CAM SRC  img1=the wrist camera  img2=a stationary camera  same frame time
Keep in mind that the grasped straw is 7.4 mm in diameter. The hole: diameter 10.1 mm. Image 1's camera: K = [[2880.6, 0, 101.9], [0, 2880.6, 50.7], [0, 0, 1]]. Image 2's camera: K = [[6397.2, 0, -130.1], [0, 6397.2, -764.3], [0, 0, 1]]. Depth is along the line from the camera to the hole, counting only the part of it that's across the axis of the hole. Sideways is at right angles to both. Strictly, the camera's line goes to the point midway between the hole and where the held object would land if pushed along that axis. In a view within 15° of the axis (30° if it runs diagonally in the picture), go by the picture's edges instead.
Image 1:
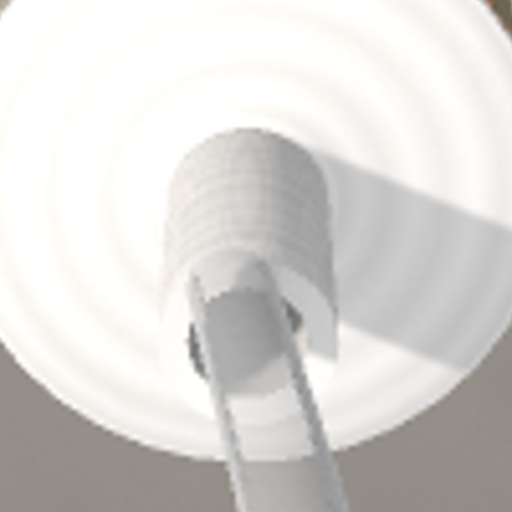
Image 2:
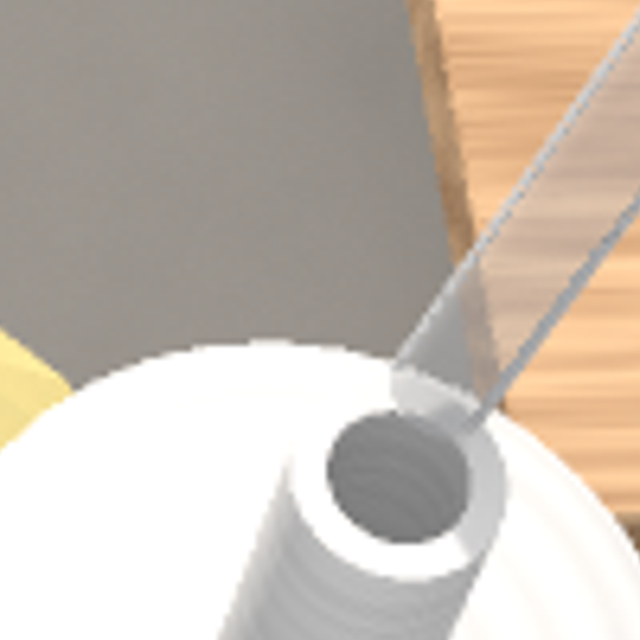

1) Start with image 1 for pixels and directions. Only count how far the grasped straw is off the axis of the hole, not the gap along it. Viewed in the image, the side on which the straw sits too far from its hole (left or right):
Left
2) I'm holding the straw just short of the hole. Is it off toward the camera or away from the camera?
It's off toward the camera.
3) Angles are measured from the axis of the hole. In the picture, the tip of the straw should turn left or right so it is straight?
right
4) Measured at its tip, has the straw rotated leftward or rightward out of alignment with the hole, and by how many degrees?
Leftward, 6°
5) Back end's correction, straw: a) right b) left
b
